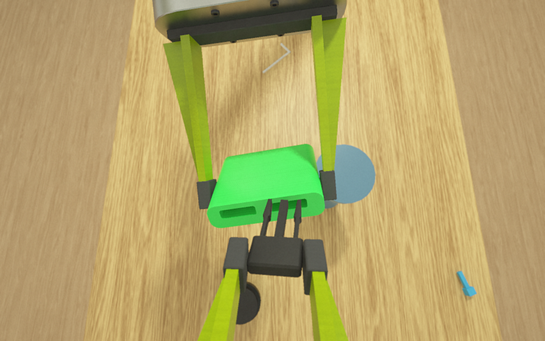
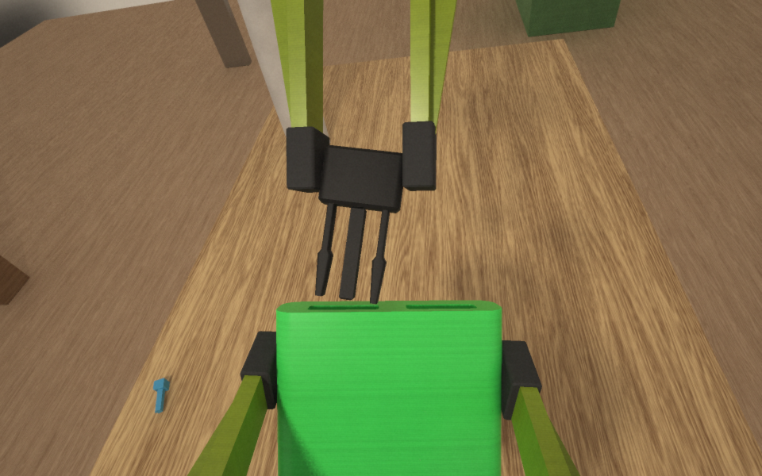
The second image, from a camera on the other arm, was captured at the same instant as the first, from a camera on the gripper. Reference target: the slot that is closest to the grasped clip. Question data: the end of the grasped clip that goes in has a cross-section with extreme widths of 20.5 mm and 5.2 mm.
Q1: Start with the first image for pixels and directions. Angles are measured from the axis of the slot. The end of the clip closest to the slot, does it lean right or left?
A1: It leans right.

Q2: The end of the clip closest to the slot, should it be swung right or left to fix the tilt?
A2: It should be swung left.

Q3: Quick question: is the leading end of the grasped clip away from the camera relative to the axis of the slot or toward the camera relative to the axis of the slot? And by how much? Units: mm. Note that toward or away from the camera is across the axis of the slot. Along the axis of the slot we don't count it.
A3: Toward, 5 mm

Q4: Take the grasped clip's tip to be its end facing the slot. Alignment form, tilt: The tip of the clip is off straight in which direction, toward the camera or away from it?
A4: The tip is off straight by 5° toward the camera.

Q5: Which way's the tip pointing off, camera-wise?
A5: Toward the camera.

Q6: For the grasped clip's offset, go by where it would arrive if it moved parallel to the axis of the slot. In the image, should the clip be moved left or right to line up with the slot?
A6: Right

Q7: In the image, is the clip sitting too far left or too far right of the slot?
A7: Left

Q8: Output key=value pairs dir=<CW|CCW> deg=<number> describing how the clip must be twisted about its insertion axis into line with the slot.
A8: dir=CCW deg=7

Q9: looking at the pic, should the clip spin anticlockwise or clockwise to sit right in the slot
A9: anticlockwise

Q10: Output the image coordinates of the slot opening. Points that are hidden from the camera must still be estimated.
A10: (288, 205)

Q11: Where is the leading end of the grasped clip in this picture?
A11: (284, 202)

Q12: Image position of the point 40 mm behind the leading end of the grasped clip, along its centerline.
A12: (274, 262)

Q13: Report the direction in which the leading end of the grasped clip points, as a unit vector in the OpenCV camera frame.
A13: [0.15, -0.59, 0.79]

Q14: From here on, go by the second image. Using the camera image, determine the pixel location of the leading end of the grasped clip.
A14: (346, 298)

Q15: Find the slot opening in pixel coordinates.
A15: (343, 307)

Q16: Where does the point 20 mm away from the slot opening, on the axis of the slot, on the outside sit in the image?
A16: (343, 243)

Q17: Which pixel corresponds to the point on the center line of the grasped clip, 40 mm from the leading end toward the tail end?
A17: (364, 166)

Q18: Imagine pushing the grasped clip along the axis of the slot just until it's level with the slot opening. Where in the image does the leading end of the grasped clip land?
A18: (346, 311)

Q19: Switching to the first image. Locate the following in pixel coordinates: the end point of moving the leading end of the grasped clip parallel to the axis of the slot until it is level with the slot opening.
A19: (284, 198)

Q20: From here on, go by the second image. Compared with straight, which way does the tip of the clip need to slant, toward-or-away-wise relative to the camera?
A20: Away from the camera

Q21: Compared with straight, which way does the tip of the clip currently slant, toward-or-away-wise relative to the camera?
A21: Toward the camera

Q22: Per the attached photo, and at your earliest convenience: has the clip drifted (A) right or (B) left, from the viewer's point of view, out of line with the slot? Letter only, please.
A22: A
